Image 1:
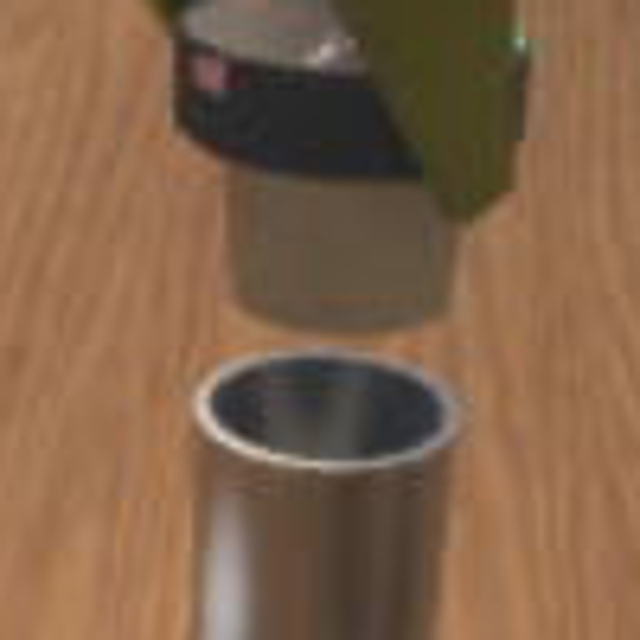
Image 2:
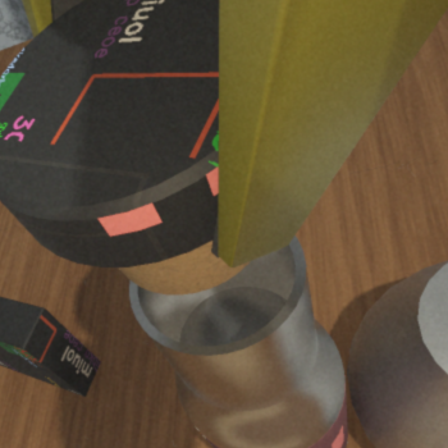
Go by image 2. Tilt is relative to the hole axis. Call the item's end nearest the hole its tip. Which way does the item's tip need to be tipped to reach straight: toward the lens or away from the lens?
Toward the lens, by 2°.

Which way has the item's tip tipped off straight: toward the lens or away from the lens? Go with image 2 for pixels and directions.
Away from the lens, by 2°.

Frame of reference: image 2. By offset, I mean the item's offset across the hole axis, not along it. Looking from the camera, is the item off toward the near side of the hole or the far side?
Far side

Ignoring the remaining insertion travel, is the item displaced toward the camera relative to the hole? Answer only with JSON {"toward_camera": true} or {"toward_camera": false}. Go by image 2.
{"toward_camera": false}
